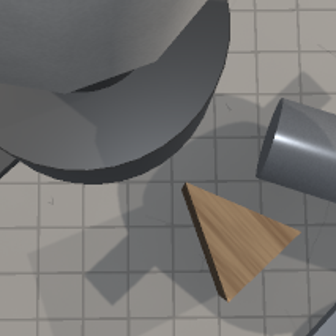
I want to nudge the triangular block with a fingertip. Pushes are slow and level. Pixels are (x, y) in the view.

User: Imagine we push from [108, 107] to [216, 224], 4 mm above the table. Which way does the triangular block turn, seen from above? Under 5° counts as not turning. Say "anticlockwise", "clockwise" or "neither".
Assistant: neither
